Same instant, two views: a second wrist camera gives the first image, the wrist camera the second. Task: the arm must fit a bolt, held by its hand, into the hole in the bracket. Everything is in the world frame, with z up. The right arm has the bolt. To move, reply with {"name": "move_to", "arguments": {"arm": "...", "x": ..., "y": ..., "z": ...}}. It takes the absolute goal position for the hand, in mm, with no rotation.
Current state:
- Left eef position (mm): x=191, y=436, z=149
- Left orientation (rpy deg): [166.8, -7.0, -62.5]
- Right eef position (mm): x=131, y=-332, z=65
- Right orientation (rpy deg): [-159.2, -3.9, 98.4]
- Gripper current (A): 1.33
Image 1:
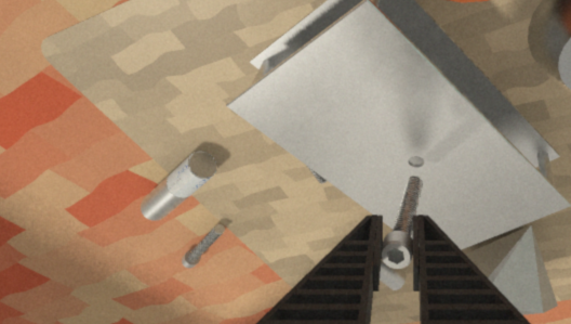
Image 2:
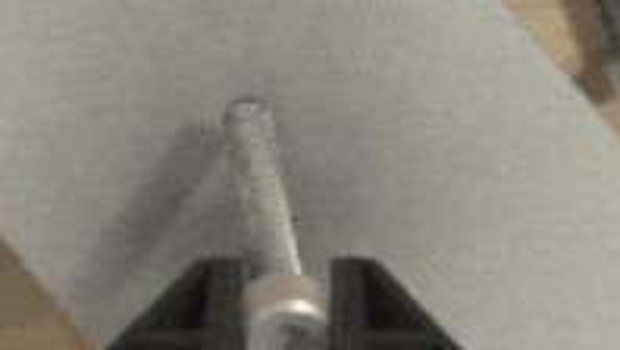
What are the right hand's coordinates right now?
x=131, y=-332, z=65
